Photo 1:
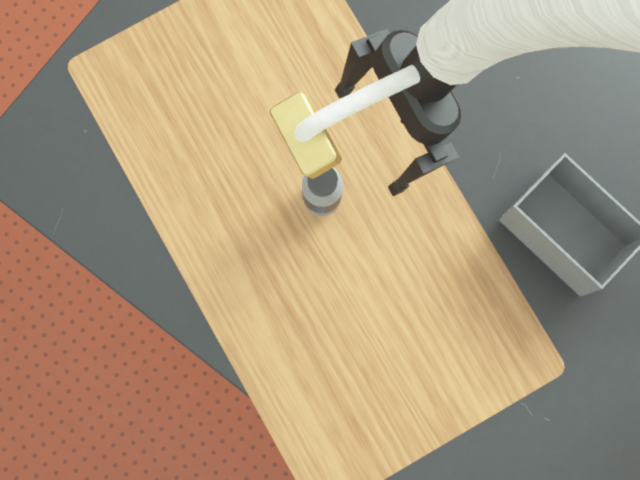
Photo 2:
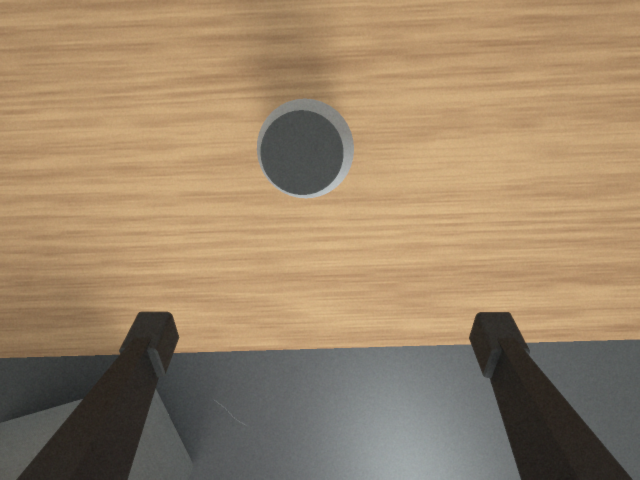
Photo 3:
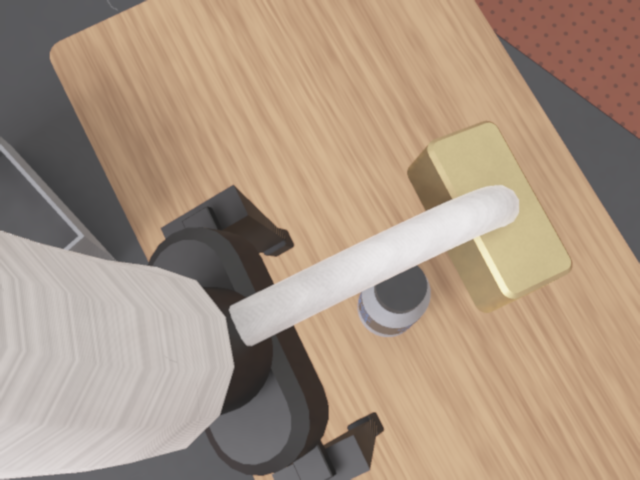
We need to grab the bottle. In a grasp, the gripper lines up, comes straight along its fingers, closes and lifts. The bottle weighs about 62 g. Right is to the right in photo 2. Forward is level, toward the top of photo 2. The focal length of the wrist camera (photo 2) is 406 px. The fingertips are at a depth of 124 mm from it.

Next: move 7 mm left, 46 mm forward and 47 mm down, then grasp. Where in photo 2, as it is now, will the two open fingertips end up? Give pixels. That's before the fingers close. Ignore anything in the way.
(189, 161) and (421, 160)

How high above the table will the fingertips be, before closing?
65 mm

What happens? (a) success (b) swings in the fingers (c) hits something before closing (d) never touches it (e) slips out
a
